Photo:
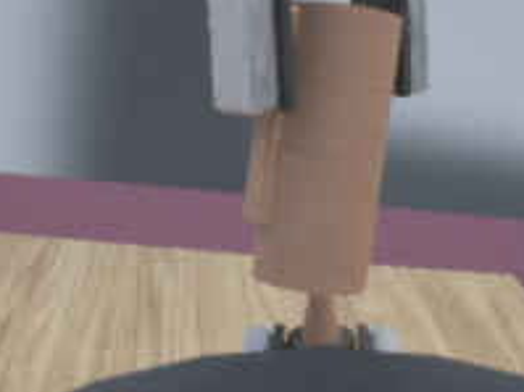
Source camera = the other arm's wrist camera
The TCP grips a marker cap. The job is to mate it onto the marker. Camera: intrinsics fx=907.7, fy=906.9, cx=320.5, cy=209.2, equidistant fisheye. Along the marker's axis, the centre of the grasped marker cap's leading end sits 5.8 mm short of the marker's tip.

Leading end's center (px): [308, 283]
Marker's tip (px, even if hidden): [321, 287]
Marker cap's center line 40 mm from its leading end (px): [342, 31]
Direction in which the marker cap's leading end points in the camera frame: [-0.13, 0.99, 0.08]
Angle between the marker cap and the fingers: 13 degrees
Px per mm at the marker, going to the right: 5.7
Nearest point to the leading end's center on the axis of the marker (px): [321, 255]
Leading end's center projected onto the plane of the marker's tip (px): [308, 317]
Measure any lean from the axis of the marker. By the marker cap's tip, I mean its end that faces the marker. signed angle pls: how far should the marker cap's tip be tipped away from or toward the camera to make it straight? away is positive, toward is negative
+11°
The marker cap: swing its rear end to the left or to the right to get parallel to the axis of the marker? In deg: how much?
Left, 8 degrees
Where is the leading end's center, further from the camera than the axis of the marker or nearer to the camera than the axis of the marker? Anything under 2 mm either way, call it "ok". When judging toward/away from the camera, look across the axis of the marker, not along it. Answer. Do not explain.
Nearer
